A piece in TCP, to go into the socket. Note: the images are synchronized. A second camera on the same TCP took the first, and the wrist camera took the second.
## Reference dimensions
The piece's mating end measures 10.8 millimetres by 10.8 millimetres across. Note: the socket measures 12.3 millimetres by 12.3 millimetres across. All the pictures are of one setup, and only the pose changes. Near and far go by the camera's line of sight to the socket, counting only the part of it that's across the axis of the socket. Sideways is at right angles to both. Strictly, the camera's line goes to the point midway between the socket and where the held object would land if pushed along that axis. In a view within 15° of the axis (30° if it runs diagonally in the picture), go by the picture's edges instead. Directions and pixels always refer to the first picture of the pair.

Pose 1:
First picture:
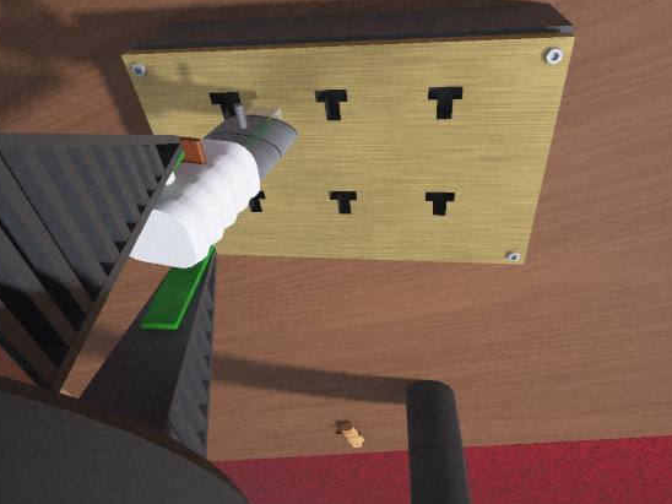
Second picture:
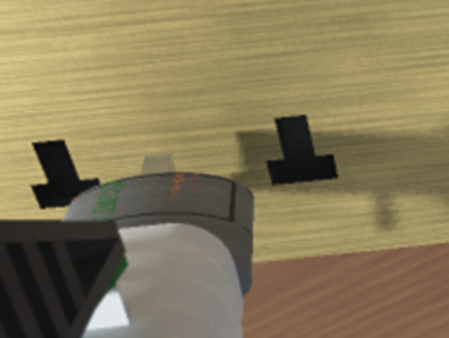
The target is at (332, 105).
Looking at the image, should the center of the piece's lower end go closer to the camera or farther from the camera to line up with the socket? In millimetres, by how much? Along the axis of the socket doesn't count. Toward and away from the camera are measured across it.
closer, 13.7 mm
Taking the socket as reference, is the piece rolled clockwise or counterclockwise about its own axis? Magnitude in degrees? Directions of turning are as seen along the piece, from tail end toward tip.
clockwise, 3°
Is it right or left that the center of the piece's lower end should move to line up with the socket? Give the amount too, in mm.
right, 16.5 mm
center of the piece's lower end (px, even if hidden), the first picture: (269, 120)
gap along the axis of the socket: 11.5 mm

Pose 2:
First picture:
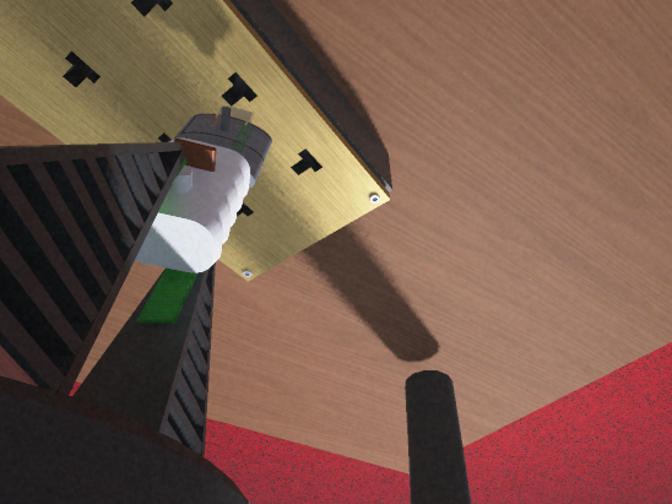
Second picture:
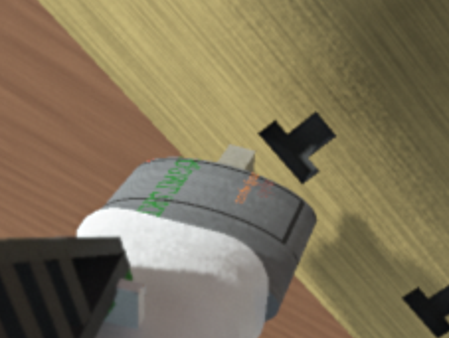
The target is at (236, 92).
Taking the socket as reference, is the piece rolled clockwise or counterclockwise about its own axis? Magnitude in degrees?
counterclockwise, 39°
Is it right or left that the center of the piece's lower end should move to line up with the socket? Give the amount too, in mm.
left, 5.2 mm
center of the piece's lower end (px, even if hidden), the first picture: (237, 121)
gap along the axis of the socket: 22.4 mm

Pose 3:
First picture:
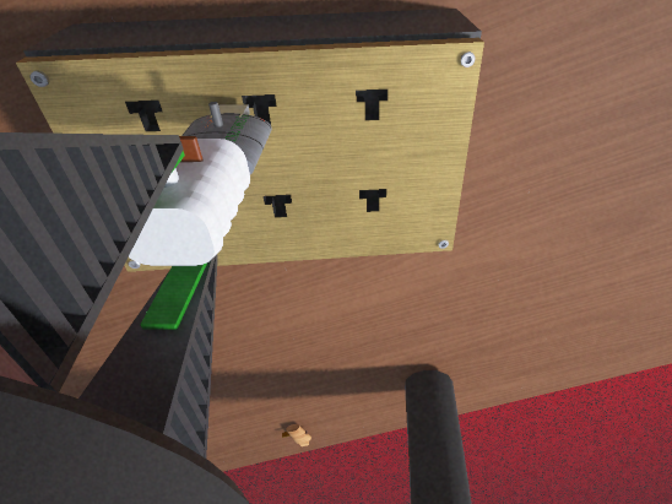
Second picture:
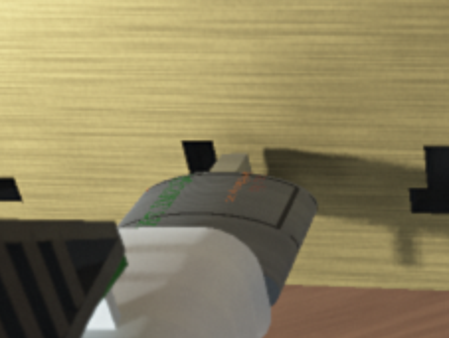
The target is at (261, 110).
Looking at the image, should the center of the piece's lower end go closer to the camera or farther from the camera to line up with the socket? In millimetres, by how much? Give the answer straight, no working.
closer, 4.4 mm
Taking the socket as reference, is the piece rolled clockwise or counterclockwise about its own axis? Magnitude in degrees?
0°
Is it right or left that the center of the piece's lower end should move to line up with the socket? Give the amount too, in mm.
right, 7.3 mm
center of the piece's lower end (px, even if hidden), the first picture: (237, 118)
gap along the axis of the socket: 4.4 mm

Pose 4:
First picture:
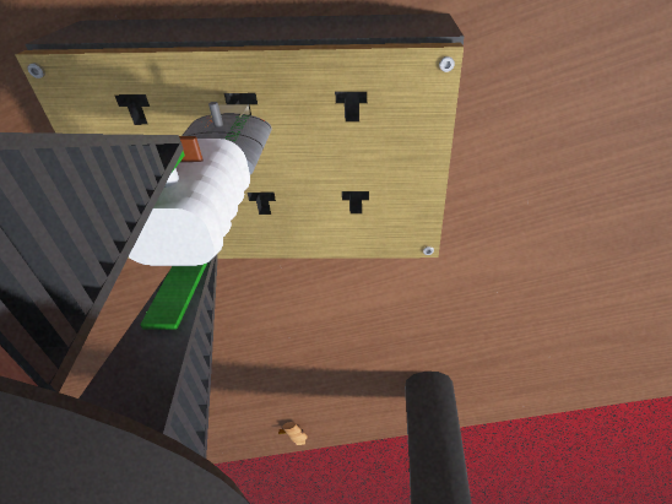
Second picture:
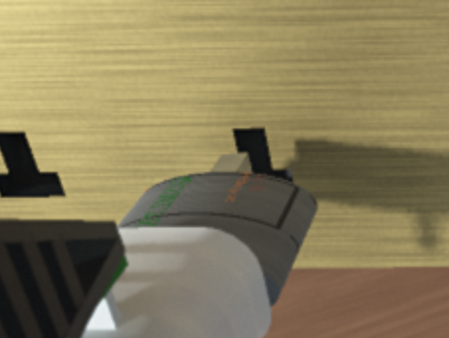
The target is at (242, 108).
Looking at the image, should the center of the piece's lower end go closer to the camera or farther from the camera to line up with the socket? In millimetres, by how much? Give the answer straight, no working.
0.0 mm
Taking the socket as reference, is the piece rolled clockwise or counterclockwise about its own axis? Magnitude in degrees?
0°
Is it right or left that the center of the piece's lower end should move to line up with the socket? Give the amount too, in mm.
0.0 mm
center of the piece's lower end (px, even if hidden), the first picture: (237, 118)
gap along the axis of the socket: 9.0 mm

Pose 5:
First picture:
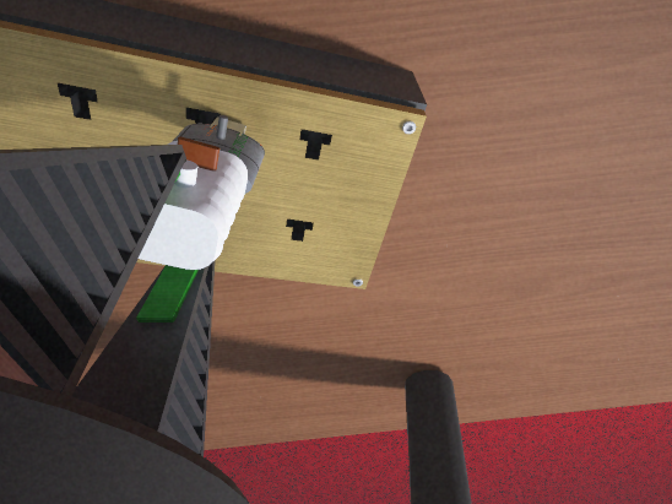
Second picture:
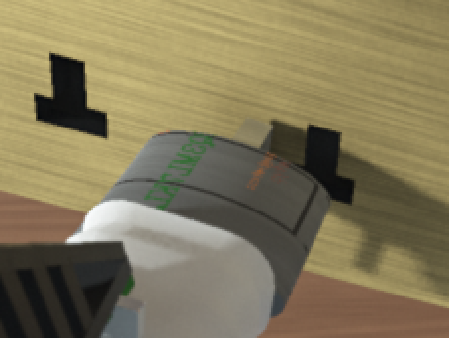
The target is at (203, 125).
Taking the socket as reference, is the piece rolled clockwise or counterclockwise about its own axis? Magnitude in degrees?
clockwise, 5°
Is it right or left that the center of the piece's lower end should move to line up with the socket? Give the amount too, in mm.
left, 9.8 mm
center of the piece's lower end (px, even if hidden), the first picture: (230, 133)
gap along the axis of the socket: 2.1 mm
